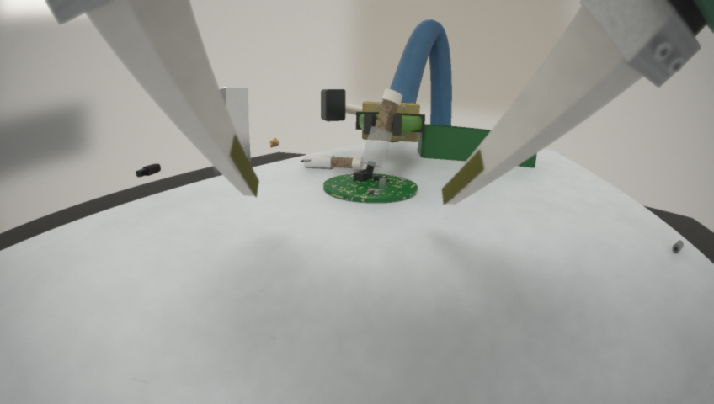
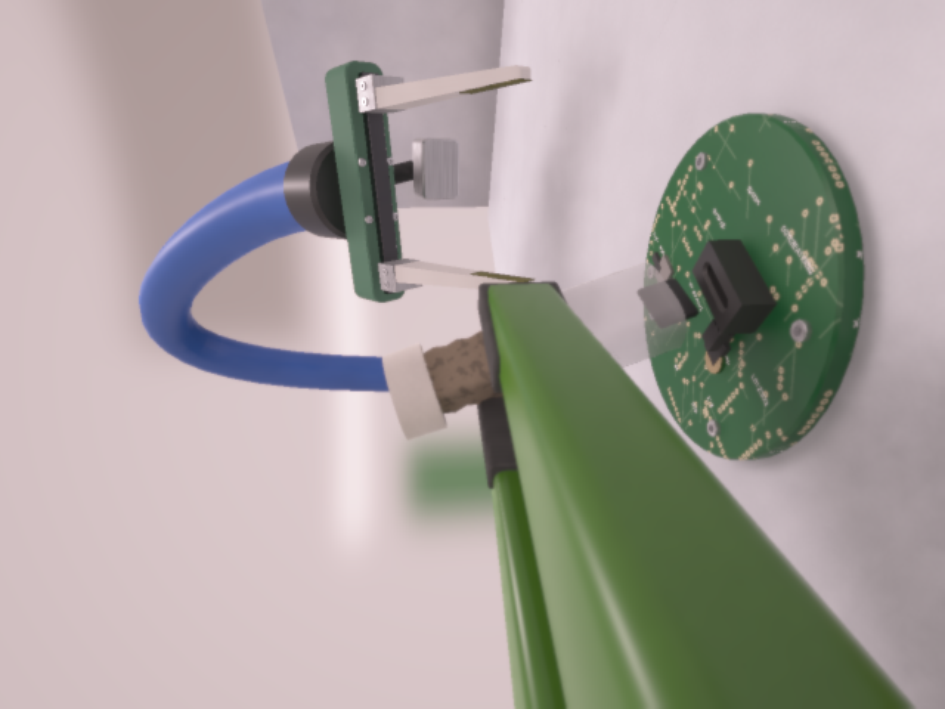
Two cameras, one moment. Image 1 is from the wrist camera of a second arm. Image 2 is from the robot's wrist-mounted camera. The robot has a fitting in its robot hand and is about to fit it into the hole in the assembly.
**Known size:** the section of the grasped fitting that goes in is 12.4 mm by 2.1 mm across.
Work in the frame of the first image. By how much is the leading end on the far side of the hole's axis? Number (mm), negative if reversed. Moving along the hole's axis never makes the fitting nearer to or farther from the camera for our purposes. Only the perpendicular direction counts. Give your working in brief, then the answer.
The first image: leading end at [369, 171], hole at [363, 171]
The second image: leading end at [685, 296], hole at [714, 286]
Let g be the gap along the axis, d the offset away from the first image's camera, and s the offset to the right in the first image
s ≈ 5.4 mm
In the first image it looks -0.3 mm out along the axis: 0.98 g + 0.21 d = -0.3
In the second image it looks 6.4 mm out along the axis: 0.87 g - 0.47 d + 0.17 s = 6.4
Solving: g = 1.6 mm, d = -8.8 mm
So: -8.8
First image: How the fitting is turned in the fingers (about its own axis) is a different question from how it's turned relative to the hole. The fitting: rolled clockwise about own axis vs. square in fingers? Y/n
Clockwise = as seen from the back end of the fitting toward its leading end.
yes
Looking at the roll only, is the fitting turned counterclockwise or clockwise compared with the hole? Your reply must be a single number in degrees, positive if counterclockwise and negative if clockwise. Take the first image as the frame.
-3
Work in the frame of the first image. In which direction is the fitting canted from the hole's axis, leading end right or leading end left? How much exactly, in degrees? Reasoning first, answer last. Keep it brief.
Leading end at [369, 171]
50 mm back along its center line: [385, 119]
If it were straight, that would be at [370, 116]
The difference has a component of 15.4 px right
At about 1.13 px/mm, that's 15.4 / 1.13 = 13.6 mm
Its back end leans asin(13.6 / 50) = 16° that way, so its leading end points left
So: 16° left
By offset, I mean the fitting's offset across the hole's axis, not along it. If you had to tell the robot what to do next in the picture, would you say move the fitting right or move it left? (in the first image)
I'd say move it left.
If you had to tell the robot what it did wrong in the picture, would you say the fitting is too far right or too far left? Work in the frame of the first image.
I'd say it's too far right.
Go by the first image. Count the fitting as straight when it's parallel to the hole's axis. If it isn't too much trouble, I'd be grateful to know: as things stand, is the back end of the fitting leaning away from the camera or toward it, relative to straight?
Away
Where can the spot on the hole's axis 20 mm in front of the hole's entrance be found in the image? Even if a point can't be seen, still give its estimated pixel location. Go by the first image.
[363, 150]
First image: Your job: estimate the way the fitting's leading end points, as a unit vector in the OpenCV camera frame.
[-0.29, 0.93, 0.20]
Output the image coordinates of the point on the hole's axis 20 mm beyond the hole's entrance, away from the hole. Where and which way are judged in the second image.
[629, 288]
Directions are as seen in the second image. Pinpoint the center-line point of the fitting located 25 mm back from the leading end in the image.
[591, 328]
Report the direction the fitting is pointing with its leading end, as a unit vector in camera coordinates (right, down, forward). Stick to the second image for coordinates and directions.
[0.94, -0.33, 0.05]
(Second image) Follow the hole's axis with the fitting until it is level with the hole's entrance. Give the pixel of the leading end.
[692, 296]
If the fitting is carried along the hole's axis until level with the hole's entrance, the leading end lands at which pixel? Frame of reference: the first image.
[369, 173]
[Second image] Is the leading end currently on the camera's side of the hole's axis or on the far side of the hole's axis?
far side
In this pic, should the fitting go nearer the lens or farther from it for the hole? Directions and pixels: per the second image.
Nearer
